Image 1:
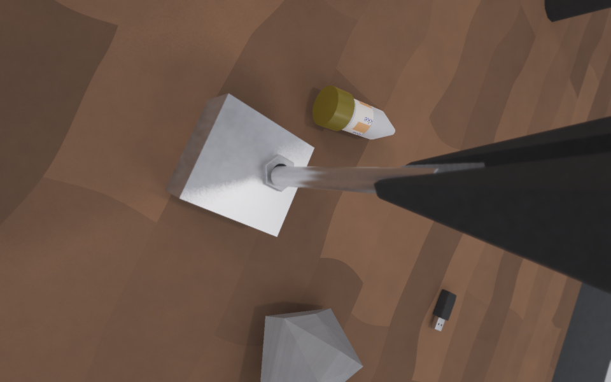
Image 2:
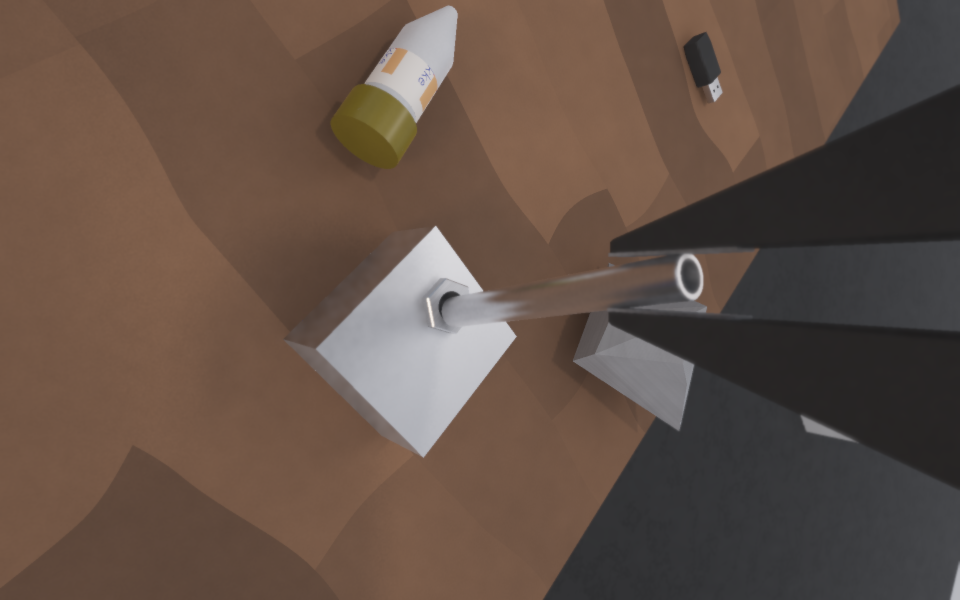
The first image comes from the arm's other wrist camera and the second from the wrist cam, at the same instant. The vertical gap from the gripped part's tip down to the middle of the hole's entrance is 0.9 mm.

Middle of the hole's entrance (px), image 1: (280, 173)
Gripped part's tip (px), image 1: (279, 176)
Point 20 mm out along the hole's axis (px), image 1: (302, 176)
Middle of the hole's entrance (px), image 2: (451, 306)
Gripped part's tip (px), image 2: (454, 312)
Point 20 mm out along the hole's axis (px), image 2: (488, 309)
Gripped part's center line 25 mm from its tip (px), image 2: (502, 304)
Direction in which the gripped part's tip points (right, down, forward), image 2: [-0.61, 0.11, 0.79]
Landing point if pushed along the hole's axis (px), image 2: (452, 312)
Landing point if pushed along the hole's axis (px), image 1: (278, 175)
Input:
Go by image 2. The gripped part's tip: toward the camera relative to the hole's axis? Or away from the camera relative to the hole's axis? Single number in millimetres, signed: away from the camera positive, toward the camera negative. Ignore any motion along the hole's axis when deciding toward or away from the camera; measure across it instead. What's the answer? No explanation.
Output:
0.8
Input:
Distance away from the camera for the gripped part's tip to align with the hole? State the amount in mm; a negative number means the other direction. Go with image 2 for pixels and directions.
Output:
-0.8
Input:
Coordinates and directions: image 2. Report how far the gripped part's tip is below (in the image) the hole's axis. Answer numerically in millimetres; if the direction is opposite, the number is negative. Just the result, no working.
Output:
1.8
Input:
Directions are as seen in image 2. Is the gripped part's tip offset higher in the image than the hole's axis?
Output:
No
